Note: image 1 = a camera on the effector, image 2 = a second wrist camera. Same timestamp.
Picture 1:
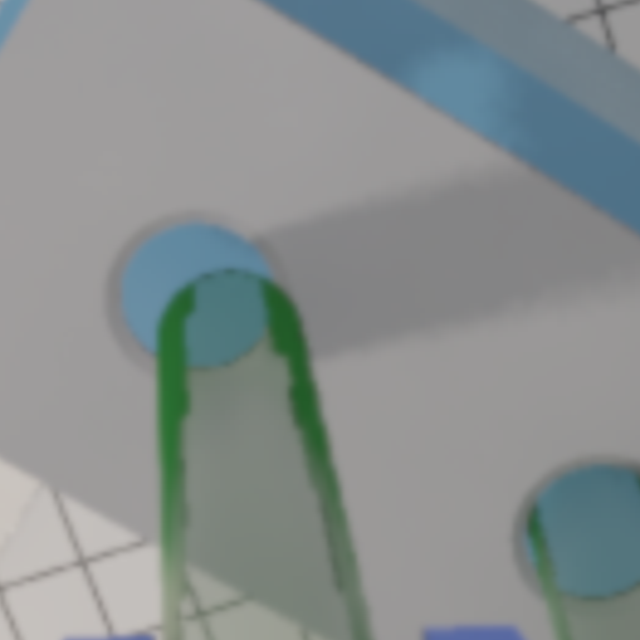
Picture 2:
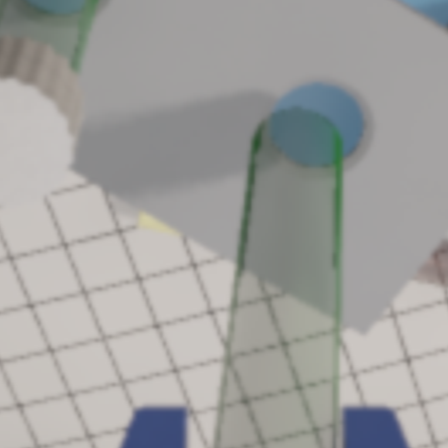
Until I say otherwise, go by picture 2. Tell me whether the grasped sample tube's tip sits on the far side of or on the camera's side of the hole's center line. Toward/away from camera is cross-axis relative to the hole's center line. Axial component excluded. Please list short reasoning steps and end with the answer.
Picture 2: tip at (297, 145), hole at (316, 129)
Picture 1: tip at (230, 338), hole at (197, 300)
Let g be the gap along the axis, d the offset away from picture 2's camera, and s the offset to the right in picture 2
s ≈ -2.5 mm
In picture 2 it looks 1.9 mm out along the axis: 0.44 g + 0.9 d + 0.01 s = 1.9
In picture 1 it looks 2.5 mm out along the axis: 0.3 g - 0.94 d + 0.18 s = 2.5
Solving: g = 6.5 mm, d = -1.1 mm
Final answer: camera's side

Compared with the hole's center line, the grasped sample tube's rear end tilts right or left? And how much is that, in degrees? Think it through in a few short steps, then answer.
Tip at (297, 145)
50 mm back along its center line: (279, 395)
If it were straight, that would be at (307, 391)
The difference has a component of 28.3 px left
At about 10.91 px/mm, that's 28.3 / 10.91 = 2.6 mm
Its rear end leans asin(2.6 / 50) = 3° that way, so its tip points right
Final answer: left, 3 degrees

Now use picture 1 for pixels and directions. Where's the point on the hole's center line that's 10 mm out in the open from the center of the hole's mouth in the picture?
(193, 341)

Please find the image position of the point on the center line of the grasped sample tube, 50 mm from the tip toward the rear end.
(264, 619)

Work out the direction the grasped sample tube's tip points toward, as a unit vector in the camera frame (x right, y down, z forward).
[-0.06, -0.41, 0.91]

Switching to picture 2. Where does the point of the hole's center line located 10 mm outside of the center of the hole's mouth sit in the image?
(319, 166)

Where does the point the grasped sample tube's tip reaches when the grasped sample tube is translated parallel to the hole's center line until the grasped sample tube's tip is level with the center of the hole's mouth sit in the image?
(296, 122)

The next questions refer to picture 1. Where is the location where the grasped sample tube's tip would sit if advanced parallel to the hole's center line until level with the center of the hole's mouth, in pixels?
(231, 311)
